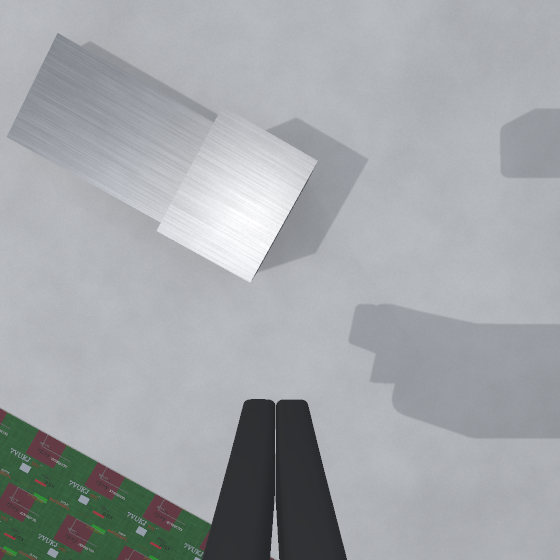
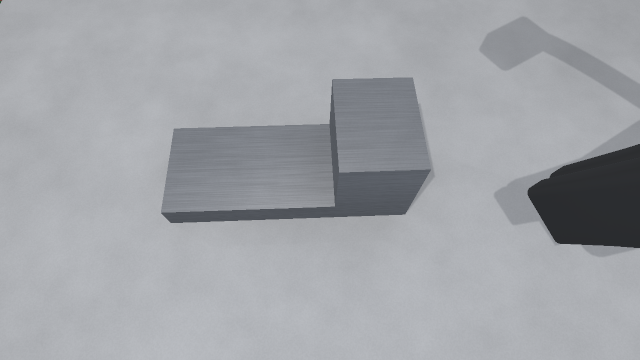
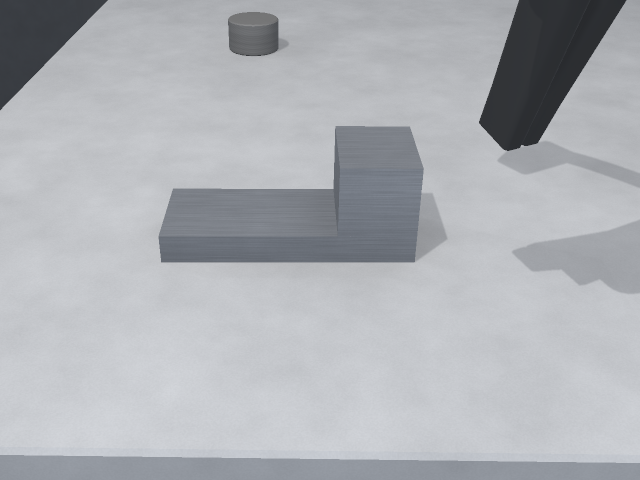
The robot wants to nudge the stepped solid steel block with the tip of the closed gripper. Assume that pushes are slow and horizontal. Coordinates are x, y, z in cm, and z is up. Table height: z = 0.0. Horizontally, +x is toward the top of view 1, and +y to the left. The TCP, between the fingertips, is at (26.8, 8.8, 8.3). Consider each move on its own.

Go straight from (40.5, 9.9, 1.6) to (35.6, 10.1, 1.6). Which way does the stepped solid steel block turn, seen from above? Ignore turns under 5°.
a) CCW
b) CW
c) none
b

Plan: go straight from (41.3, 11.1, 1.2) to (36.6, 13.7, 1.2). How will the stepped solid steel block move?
It slides, and turns counterclockwise by about 30° (seen from above).

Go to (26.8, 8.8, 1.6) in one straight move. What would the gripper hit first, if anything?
Nothing
